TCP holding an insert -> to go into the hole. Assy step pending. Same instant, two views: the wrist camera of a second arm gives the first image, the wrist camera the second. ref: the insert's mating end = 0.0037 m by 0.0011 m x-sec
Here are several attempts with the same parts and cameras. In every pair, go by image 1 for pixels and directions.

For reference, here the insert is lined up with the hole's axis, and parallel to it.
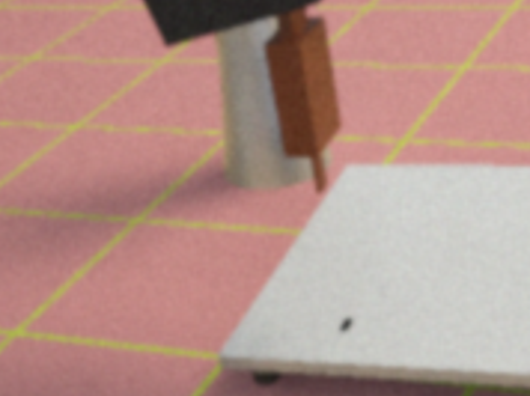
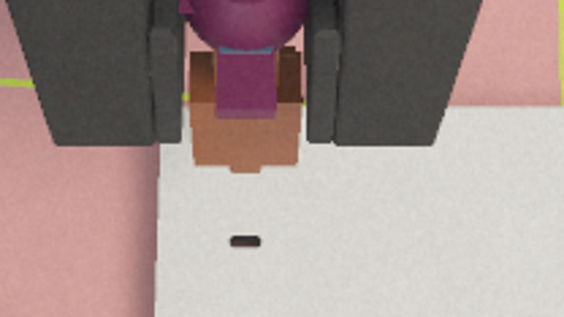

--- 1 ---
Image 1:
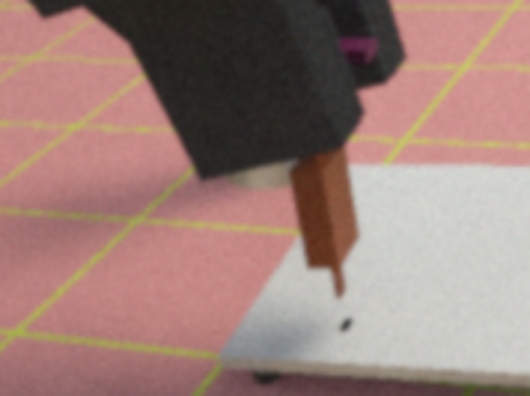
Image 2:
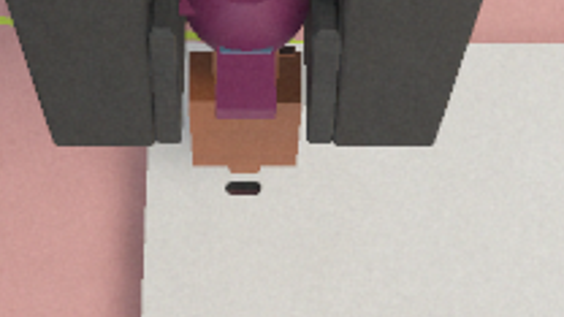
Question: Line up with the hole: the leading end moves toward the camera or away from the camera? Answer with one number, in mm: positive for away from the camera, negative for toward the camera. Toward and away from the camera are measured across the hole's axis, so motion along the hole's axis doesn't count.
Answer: 0
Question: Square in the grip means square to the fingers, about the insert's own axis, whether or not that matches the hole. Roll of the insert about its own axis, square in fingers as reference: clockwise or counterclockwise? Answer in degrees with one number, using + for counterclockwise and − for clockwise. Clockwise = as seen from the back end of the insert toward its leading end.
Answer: 0
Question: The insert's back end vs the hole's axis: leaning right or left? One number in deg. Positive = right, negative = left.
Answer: 0
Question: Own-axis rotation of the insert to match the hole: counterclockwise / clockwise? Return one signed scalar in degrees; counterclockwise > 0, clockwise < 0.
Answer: 0
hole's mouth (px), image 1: [346, 324]
